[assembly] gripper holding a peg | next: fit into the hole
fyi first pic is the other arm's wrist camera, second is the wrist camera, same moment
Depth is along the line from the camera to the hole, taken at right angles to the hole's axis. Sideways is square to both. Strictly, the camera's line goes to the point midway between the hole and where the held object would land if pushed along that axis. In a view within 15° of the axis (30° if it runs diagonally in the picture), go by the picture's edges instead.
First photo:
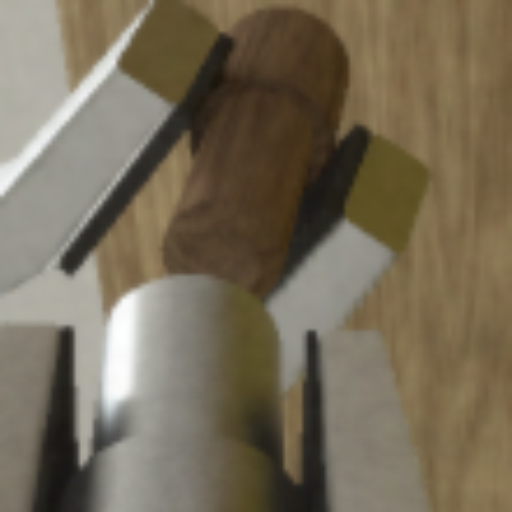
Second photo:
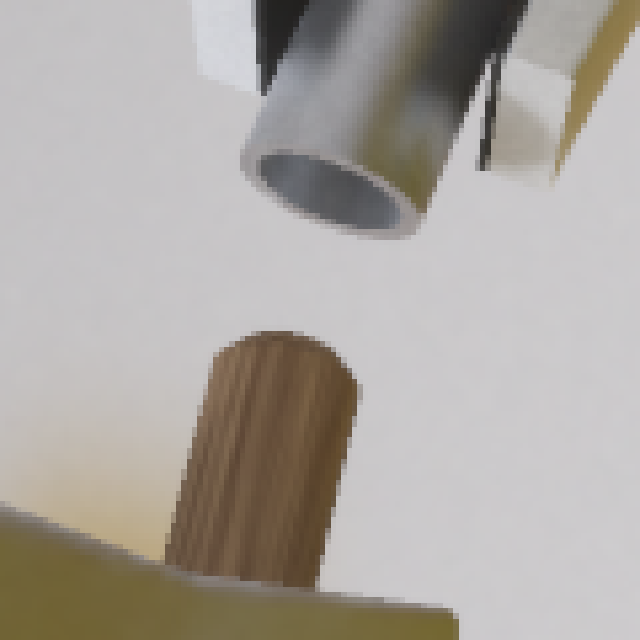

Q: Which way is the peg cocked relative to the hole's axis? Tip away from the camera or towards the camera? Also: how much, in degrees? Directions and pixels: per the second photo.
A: 6° away
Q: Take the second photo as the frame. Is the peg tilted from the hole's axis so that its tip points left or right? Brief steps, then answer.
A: Tip at (293, 352)
10 mm back along its center line: (255, 505)
If it were straight, that would be at (235, 504)
The difference has a component of 19.3 px right
At about 16.48 px/mm, that's 19.3 / 16.48 = 1.2 mm
Its rear end leans asin(1.2 / 10) = 7° that way, so its tip points left
Answer: left
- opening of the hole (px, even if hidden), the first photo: (192, 348)
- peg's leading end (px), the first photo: (219, 265)
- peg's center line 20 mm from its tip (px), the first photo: (253, 158)
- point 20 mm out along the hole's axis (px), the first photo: (199, 203)
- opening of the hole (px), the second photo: (329, 192)
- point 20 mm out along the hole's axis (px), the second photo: (211, 488)
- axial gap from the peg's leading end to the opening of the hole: 10.3 mm
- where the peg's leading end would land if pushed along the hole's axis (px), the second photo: (354, 202)
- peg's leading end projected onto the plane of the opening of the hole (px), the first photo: (216, 344)
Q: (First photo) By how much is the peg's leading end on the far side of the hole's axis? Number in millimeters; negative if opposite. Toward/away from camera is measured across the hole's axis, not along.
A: -0.4
